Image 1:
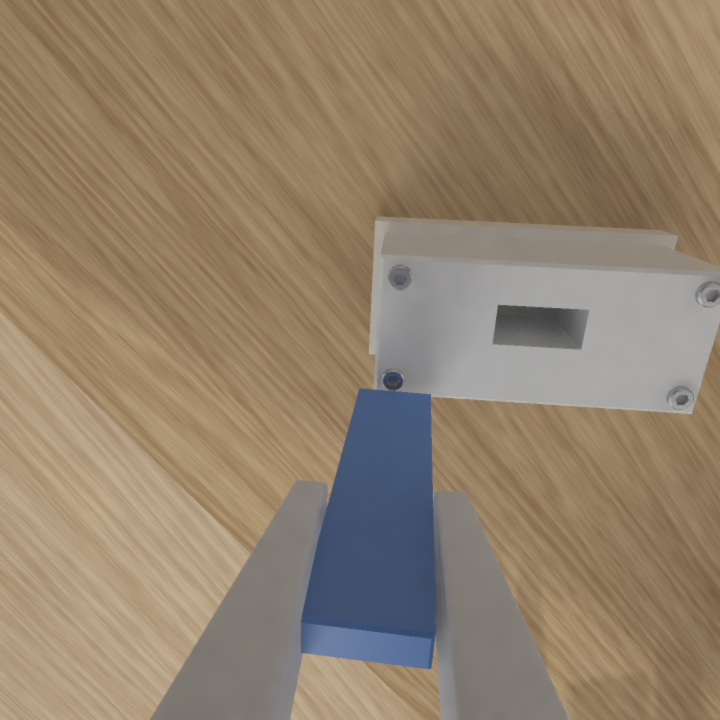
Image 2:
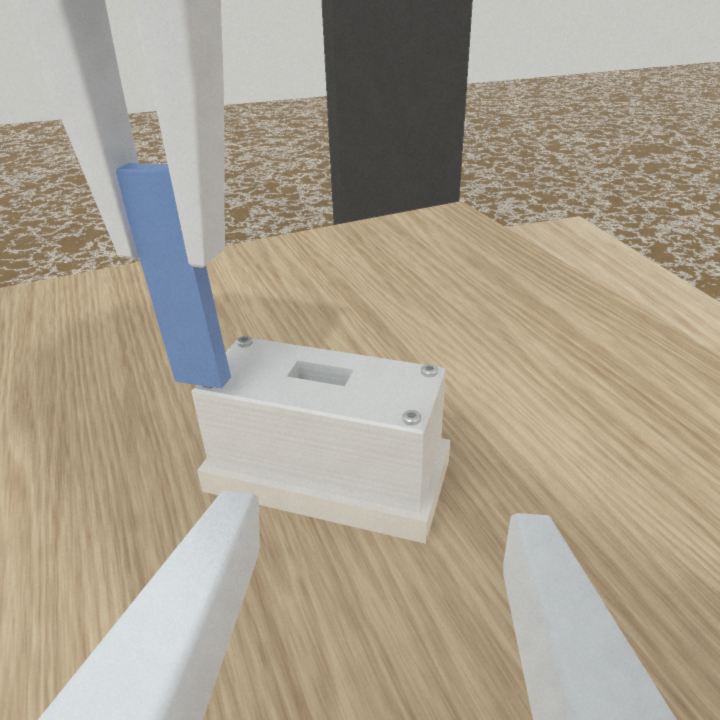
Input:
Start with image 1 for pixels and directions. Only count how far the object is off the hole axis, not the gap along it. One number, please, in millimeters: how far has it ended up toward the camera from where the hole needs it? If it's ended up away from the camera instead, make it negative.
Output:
-7.8 mm
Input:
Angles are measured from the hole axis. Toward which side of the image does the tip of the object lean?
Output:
Right
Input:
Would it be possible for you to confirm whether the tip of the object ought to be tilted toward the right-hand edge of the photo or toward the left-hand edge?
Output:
It ought to be tilted toward the left-hand edge.
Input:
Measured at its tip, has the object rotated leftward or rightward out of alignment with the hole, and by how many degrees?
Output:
Rightward, 2°
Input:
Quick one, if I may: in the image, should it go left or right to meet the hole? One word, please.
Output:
right
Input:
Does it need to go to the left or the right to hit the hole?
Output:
right
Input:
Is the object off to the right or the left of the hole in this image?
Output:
The left
